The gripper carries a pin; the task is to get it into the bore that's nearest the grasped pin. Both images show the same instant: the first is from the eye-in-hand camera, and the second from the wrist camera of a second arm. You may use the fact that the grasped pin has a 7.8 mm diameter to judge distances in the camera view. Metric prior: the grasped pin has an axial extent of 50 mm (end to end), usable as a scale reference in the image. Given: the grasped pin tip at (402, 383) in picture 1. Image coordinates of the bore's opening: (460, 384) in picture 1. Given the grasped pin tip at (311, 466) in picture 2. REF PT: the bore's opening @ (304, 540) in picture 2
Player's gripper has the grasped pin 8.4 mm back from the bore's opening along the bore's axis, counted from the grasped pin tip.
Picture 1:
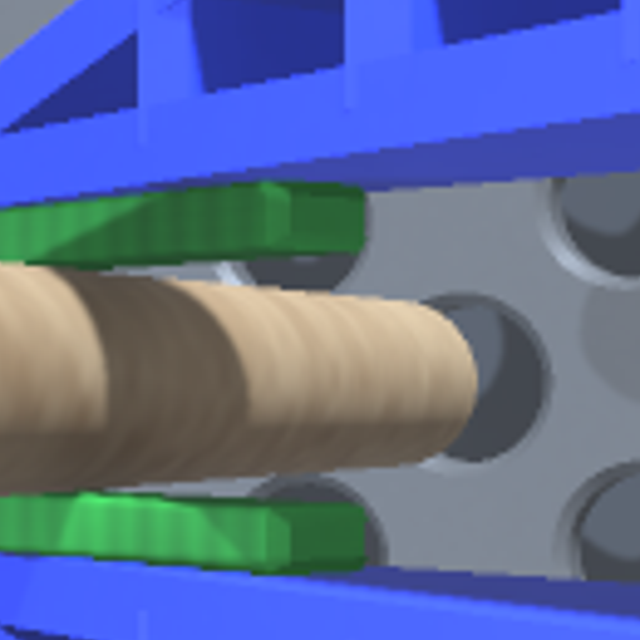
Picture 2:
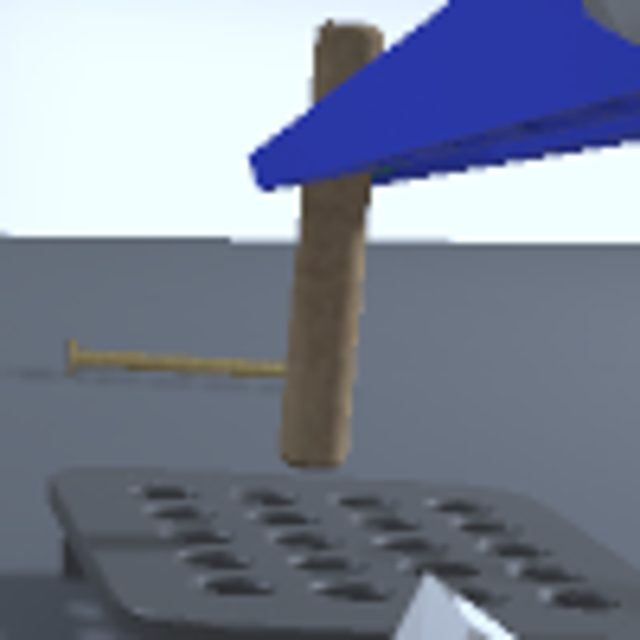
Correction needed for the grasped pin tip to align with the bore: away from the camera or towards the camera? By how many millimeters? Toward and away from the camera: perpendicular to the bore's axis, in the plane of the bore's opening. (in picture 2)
0 mm
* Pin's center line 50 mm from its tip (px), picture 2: (351, 25)
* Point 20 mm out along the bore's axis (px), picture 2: (320, 364)
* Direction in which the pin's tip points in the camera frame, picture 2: [-0.09, 1.00, 0.04]
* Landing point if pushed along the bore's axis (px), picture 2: (304, 540)
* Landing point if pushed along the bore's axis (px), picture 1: (459, 384)
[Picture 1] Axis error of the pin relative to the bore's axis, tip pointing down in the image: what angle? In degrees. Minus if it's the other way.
0.0
